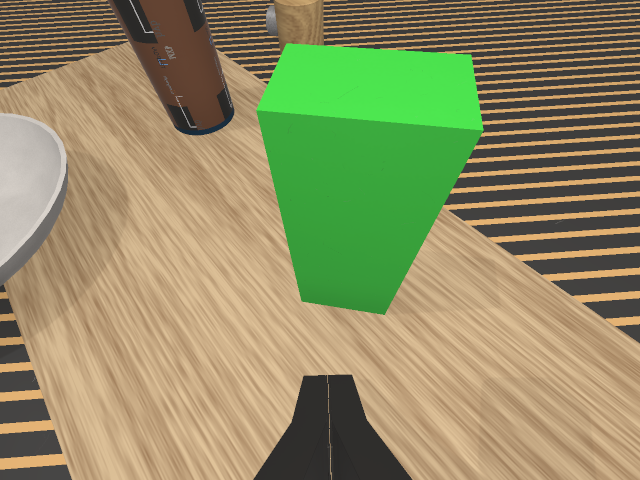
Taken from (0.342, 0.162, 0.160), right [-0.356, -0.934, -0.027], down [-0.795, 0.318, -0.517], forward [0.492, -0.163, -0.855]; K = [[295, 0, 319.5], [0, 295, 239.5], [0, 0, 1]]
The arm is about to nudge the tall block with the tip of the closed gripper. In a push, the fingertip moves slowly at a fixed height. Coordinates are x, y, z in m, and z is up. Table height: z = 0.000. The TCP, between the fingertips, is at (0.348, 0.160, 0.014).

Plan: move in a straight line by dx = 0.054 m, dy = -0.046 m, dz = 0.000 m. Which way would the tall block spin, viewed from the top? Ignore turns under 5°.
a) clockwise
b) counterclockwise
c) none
b

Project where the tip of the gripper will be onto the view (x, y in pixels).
(369, 263)

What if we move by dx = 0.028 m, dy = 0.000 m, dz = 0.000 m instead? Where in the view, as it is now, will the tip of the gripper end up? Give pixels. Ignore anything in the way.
(307, 340)

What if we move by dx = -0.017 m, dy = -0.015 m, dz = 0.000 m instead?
(378, 431)

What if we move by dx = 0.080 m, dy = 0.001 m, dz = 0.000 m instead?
(275, 251)

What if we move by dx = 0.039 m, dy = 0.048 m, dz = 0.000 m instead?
(204, 355)
